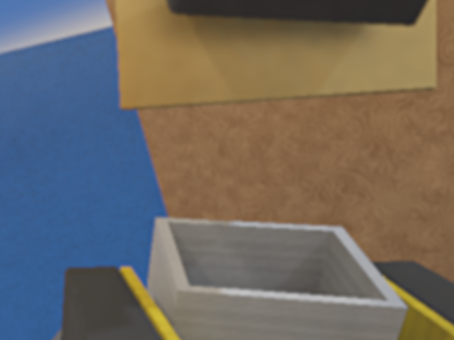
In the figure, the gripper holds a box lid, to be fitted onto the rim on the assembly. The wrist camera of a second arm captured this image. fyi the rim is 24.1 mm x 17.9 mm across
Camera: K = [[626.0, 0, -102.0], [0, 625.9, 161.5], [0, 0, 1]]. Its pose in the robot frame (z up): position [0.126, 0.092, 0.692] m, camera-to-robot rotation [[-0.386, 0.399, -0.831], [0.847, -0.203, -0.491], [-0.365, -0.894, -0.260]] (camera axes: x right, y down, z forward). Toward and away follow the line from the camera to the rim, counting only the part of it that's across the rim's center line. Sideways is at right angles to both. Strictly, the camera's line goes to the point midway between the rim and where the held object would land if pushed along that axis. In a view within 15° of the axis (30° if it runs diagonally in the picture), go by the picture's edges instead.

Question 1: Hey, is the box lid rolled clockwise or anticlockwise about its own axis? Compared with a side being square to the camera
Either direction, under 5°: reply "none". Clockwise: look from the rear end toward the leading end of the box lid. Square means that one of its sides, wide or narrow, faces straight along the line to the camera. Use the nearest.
anticlockwise
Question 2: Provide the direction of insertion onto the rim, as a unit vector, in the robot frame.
[0.00, -0.34, -0.94]
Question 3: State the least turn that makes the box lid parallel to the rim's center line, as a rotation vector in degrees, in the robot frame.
[-8, 15, -5]
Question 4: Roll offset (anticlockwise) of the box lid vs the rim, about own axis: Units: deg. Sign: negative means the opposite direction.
-6
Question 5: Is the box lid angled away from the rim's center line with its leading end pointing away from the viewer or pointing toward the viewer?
toward
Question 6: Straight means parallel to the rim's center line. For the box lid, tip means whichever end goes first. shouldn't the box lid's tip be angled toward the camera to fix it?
no
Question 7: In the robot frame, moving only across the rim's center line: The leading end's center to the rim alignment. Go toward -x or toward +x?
-x
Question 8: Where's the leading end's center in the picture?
(246, 98)
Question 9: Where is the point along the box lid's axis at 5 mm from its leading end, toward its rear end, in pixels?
(245, 54)
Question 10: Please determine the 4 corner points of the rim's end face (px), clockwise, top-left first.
(155, 217), (342, 227), (407, 307), (177, 290)
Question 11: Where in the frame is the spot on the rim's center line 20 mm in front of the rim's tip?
(296, 110)
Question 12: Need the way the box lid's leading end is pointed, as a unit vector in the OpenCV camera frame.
[0.08, 0.99, 0.10]
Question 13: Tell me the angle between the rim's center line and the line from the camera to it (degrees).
60°
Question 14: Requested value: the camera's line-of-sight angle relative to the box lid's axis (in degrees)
88°
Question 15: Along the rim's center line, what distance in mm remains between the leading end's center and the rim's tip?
21.5 mm
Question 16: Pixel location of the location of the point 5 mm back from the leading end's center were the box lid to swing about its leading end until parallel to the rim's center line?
(254, 56)
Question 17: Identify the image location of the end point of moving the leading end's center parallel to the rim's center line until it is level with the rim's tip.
(219, 254)
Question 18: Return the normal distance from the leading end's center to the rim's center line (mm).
5.5 mm
